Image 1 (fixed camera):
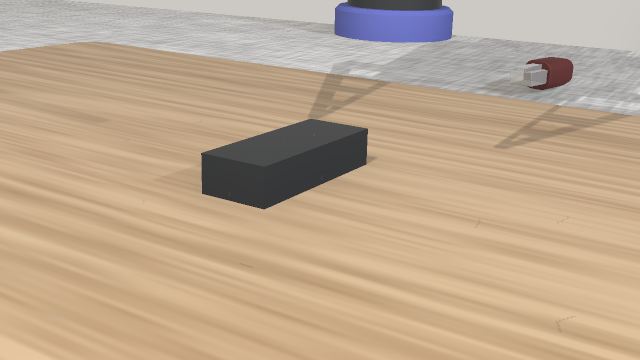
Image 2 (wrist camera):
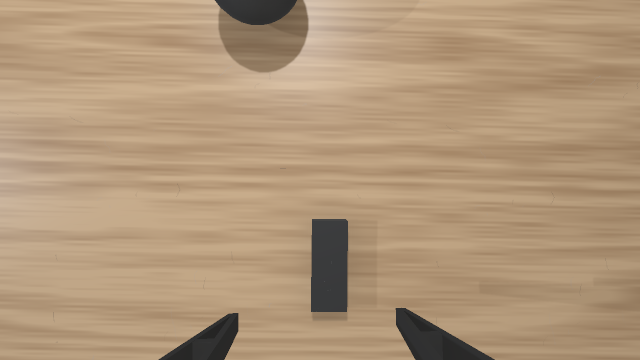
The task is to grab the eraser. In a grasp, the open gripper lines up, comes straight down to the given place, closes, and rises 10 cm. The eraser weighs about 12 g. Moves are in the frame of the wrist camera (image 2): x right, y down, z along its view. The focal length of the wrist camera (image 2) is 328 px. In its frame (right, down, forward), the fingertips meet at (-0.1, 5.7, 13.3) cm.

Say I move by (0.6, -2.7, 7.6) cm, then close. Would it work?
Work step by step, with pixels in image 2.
Open fingertips: (278, 226) and (378, 224)
Their height above the table: 0.5 cm
Way in: clear.
The fingers overlap it by 0.7 cm from their tips.
Width at the pads: 2.2 cm
Once gripped, the pads press on it head-on.
Weight: about 12 g
Center of mass: (329, 264), 2.5 cm horizontally from the middle of where it's gripped
The pads can hold that.
Answer: Yes
